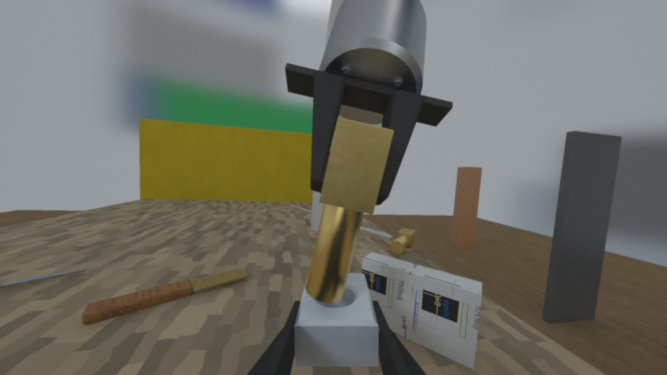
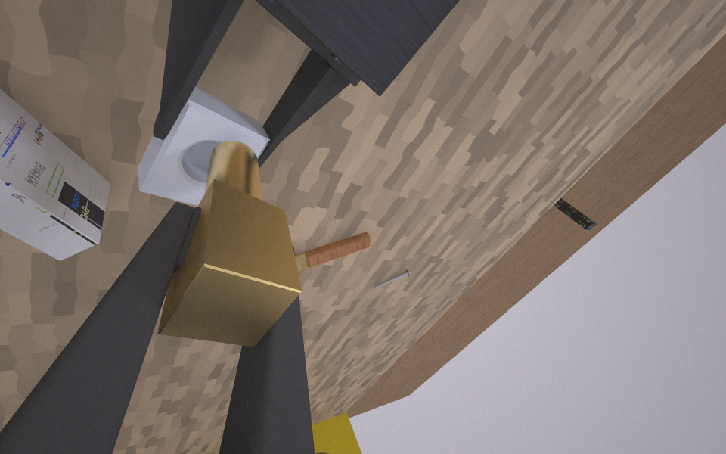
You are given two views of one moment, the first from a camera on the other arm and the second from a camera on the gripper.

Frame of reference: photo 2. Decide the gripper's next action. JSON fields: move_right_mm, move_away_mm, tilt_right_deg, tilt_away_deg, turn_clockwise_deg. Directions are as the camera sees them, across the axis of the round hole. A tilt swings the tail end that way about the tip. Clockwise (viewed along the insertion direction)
{"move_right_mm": -11.6, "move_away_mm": 3.7, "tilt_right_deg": 10, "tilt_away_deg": 9, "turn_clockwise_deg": 0}
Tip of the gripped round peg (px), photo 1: (324, 290)
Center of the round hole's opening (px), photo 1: (335, 293)
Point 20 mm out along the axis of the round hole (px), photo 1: (335, 262)
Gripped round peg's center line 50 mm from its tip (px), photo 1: (343, 208)
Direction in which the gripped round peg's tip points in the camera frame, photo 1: [-0.22, 0.97, 0.09]
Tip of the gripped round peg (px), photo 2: (234, 162)
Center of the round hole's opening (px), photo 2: (210, 165)
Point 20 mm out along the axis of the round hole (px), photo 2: (217, 187)
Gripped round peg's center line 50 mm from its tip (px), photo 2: (234, 218)
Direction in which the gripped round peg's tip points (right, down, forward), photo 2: [-0.30, -0.60, 0.74]
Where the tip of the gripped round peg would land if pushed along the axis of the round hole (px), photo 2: (231, 154)
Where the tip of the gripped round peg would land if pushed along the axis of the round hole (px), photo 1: (324, 303)

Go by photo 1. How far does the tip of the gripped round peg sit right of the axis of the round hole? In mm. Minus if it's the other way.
-7

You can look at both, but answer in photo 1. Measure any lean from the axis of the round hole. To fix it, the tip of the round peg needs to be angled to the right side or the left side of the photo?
It needs to be angled to the right side.

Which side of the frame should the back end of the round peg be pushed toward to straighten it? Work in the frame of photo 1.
Left

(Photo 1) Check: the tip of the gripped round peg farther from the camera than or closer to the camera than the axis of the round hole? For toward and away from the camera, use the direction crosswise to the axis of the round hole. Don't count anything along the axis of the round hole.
Closer

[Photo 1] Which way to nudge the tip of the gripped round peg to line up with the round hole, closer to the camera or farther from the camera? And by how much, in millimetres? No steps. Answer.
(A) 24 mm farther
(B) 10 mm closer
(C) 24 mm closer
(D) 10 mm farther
D
